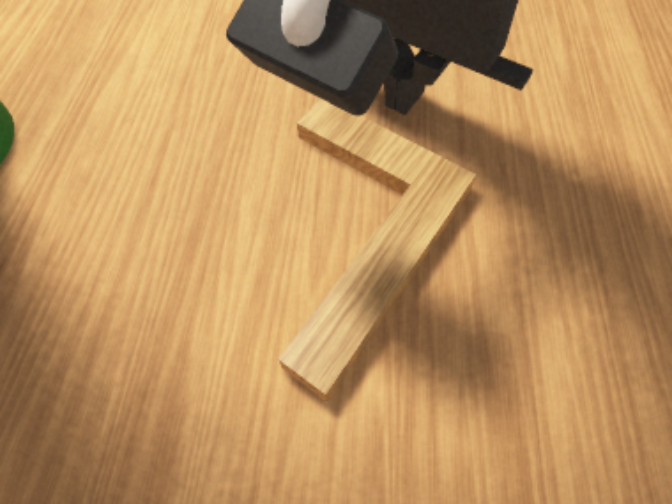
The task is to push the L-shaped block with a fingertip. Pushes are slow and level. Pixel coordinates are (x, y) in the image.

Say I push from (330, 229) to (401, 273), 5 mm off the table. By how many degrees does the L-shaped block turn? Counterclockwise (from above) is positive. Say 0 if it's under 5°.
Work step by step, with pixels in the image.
In the image, it goes mostly right.
The center of mass is at (377, 216).
The push's line passes below the center of mass.
Pushing right, below the center of mass, turns it counterclockwise.
Answer: 12
